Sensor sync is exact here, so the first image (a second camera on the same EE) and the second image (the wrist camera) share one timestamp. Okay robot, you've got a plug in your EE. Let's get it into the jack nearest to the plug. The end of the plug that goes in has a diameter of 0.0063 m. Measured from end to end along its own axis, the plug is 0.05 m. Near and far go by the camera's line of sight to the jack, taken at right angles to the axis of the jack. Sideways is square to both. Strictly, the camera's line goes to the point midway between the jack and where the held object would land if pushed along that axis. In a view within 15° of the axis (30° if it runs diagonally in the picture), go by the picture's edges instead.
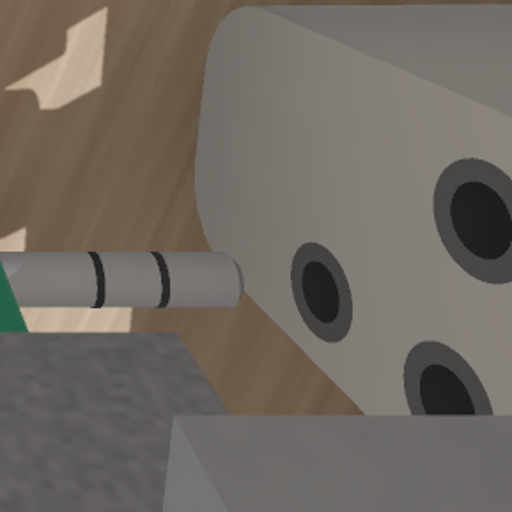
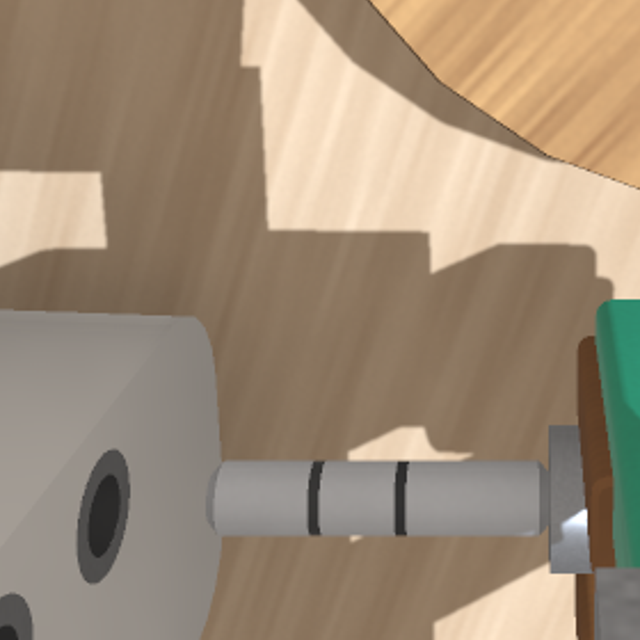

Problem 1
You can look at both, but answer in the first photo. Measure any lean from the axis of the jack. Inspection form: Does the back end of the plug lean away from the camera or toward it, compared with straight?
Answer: The back end leans 3° away from the camera.
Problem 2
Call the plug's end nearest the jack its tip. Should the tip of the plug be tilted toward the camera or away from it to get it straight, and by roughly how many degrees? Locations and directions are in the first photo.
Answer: Away from the camera, 3°
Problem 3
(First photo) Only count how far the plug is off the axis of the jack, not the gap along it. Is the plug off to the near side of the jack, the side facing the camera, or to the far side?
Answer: far
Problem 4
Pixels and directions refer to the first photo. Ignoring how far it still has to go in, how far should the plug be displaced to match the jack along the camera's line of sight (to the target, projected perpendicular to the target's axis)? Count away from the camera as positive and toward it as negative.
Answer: -2.7 mm
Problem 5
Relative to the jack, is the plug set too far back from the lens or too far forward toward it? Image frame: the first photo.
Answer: Too far back from the lens, 2.7 mm.
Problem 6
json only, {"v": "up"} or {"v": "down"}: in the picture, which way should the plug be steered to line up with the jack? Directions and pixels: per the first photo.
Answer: {"v": "down"}
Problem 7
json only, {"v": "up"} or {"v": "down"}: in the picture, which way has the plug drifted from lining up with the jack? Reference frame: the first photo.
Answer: {"v": "up"}
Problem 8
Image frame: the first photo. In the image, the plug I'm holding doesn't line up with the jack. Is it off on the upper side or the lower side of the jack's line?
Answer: upper
